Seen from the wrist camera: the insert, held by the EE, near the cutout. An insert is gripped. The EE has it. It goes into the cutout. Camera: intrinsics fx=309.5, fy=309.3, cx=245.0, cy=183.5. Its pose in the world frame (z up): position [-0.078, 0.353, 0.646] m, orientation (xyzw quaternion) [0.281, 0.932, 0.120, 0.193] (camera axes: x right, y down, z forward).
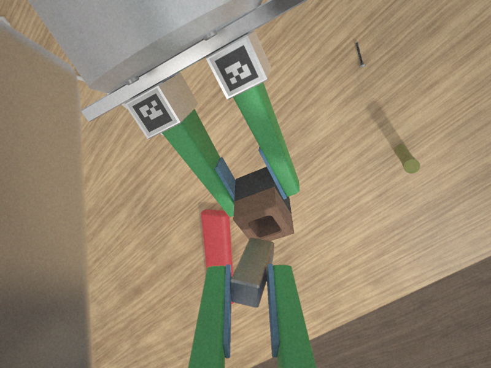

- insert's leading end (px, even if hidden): (261, 248)
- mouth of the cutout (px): (264, 227)
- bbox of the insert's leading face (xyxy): [250, 237, 273, 259]
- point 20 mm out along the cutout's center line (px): (266, 265)
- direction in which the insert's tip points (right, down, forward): [0.27, -0.42, 0.87]
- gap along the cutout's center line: 12 mm
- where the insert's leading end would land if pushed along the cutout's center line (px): (260, 227)
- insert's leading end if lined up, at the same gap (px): (265, 249)

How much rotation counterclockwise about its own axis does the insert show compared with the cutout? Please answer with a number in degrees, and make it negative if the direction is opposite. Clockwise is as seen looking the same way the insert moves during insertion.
-27

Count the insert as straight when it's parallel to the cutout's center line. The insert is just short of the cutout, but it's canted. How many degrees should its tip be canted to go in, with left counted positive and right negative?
+14°

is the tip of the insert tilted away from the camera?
yes

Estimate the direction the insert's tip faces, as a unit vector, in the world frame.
[-0.04, -0.08, -1.00]

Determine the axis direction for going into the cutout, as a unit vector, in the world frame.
[0.00, -0.44, -0.90]

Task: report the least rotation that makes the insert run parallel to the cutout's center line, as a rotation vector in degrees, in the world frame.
[-21, -2, 1]

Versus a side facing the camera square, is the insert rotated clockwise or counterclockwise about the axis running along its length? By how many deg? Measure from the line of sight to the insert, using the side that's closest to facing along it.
counterclockwise, 14 deg

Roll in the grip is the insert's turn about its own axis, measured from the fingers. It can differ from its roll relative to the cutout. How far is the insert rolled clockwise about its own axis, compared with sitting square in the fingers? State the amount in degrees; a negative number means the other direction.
2
